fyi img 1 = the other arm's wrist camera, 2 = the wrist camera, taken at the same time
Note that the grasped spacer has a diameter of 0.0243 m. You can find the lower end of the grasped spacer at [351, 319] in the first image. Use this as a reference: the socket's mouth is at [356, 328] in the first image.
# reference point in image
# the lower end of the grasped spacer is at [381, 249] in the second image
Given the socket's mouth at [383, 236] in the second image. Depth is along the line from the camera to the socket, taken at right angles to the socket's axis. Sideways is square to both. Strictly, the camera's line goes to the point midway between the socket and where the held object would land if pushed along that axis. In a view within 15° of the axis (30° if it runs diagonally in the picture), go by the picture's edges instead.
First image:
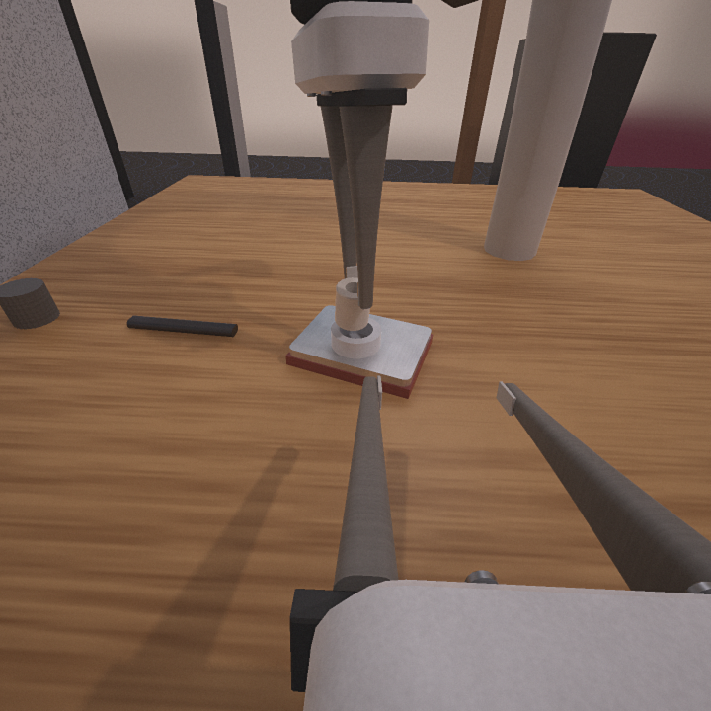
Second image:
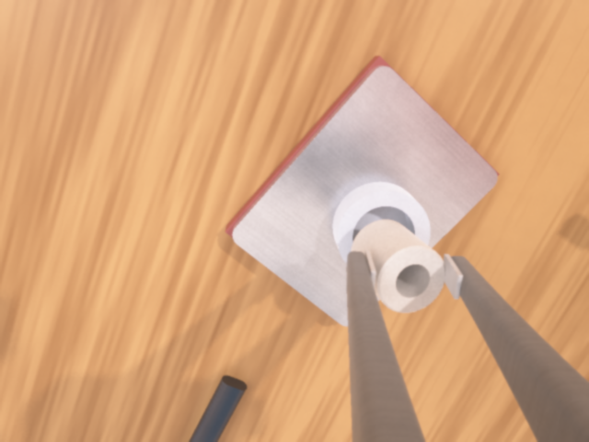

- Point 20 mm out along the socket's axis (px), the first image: [356, 304]
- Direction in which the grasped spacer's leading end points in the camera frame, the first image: [-0.07, 0.69, 0.72]
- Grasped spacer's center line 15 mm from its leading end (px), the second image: [397, 265]
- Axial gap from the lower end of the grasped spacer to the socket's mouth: 7.1 mm
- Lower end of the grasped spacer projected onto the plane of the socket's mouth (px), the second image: [377, 243]
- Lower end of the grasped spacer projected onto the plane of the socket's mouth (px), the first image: [351, 327]

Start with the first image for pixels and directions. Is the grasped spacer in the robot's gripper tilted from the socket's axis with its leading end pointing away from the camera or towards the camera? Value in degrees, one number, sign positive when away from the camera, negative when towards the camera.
8.7

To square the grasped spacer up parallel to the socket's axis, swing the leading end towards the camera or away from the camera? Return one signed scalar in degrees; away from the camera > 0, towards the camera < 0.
-8.7

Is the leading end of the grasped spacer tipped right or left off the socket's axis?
Left

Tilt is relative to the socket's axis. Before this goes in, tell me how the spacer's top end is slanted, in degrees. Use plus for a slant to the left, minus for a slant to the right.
-3.0°

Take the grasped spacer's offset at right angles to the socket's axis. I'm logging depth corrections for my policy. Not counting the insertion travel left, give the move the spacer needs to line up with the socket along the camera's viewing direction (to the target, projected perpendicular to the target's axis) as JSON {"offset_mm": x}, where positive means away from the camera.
{"offset_mm": -1.2}
